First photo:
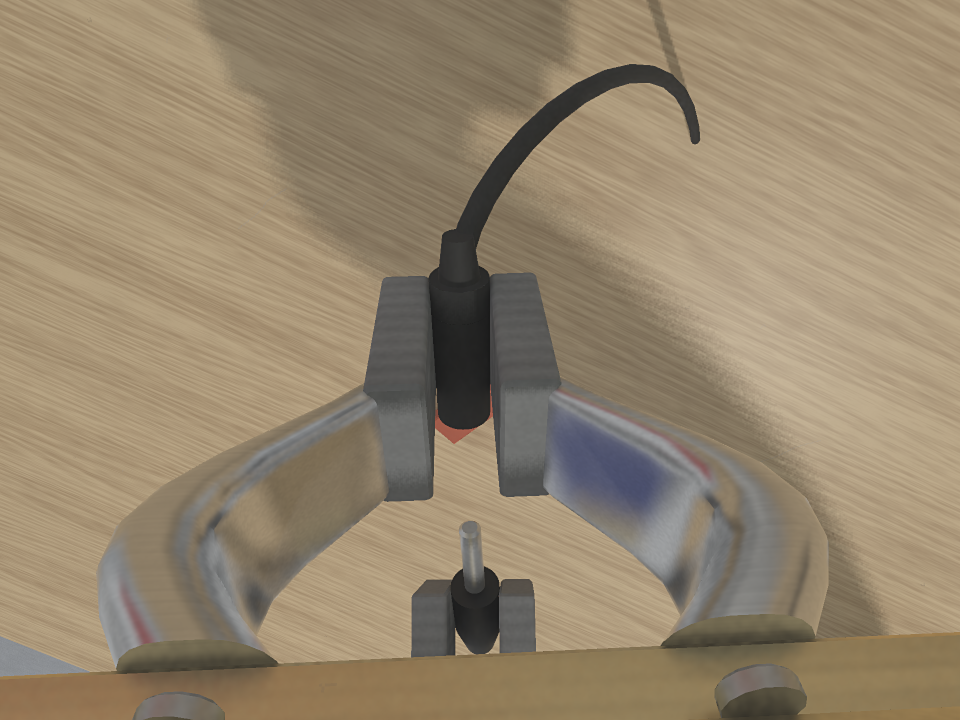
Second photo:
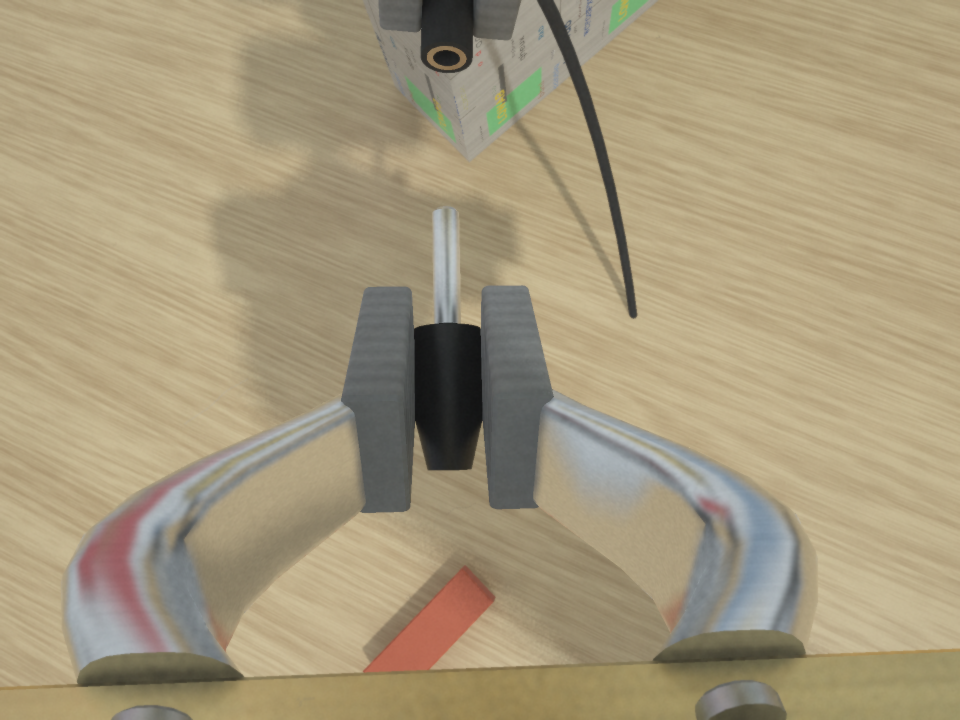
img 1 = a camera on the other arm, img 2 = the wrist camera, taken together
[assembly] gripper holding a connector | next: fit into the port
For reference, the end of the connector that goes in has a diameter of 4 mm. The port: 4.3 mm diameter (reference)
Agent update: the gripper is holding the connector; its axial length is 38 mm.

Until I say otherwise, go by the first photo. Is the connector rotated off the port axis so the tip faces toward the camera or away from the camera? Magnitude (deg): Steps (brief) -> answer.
Tip at (469, 527)
30 mm back along its center line: (478, 620)
If it were straight, that would be at (472, 620)
The difference has a component of 0.1 px toward the camera
At about 4.5 px/mm, that's 0.1 / 4.5 = 0.0 mm
Its rear end leans asin(0.0 / 30) = 0° that way
Answer: 0°

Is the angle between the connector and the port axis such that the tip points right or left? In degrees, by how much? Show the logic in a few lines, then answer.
Tip at (469, 527)
30 mm back along its center line: (478, 620)
If it were straight, that would be at (472, 620)
The difference has a component of 5.3 px right
At about 4.84 px/mm, that's 5.3 / 4.84 = 1.1 mm
Its rear end leans asin(1.1 / 30) = 2° that way, so its tip points left
Answer: left, 2°

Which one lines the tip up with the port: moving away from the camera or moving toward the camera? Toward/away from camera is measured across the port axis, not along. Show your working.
The first photo: tip at (469, 527), port at (464, 411)
The second photo: tip at (445, 209), port at (446, 58)
Let g be the gap along the axis, d the offset away from the first photo's camera, and s the offset to the right in the first photo
s ≈ 0.2 mm
In the first photo it looks 20.5 mm out along the axis: 0.75 g - 0.66 d = 20.5
In the second photo it looks 20.3 mm out along the axis: 0.84 g + 0.54 d + 0.03 s = 20.3
Solving: g = 25.5 mm, d = -2.1 mm
Answer: away

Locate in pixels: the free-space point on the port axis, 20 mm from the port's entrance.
(467, 497)

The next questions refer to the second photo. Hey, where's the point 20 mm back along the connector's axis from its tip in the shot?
(447, 342)

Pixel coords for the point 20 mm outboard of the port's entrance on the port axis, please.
(443, 179)

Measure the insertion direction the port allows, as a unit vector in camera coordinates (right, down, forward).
[0.01, -0.99, 0.13]

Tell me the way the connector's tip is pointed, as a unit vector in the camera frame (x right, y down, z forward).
[-0.02, -0.99, 0.12]

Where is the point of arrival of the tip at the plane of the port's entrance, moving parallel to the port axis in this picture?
(449, 49)

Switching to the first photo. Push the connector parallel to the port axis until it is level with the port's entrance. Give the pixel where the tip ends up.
(465, 421)

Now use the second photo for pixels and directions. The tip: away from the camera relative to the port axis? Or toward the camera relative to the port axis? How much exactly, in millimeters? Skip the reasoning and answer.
toward, 2.1 mm

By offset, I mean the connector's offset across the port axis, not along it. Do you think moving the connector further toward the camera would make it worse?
Yes
